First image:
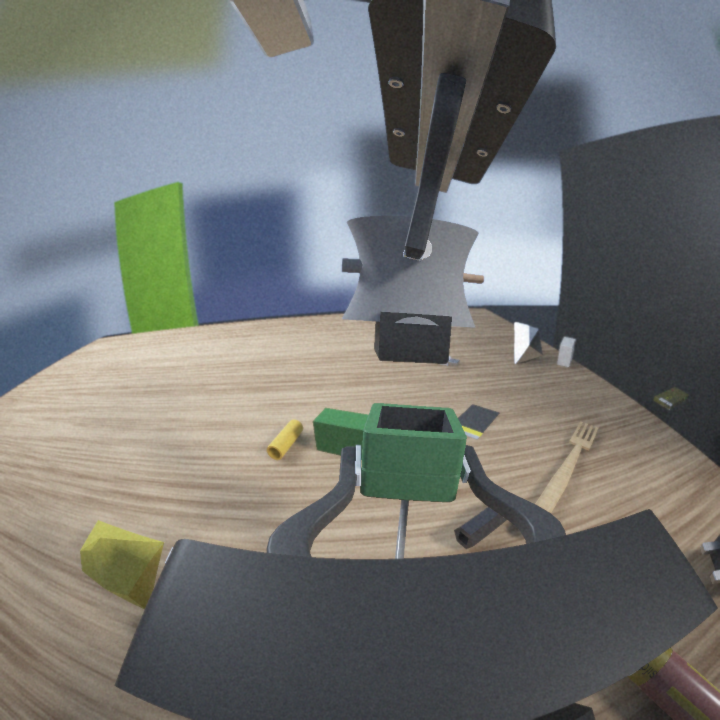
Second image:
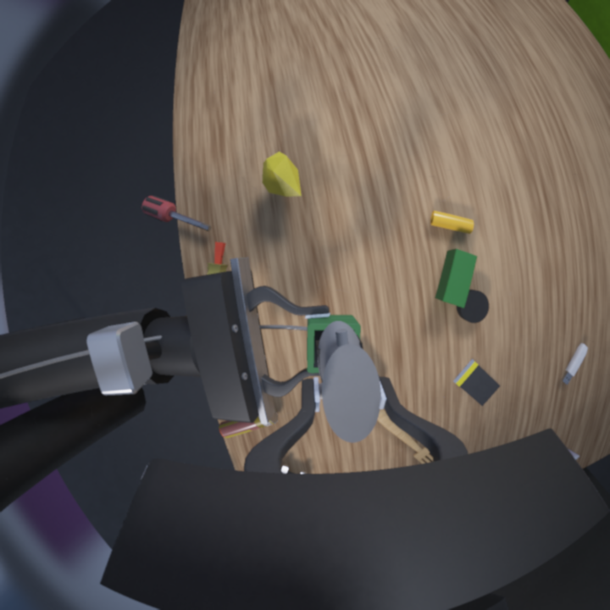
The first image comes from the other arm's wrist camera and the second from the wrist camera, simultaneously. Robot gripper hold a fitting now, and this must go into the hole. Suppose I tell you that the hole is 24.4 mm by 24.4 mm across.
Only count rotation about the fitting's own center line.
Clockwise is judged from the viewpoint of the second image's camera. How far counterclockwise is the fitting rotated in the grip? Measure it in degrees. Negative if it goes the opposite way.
9
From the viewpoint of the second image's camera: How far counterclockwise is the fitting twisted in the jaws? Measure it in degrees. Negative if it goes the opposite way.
9
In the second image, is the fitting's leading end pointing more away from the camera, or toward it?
away
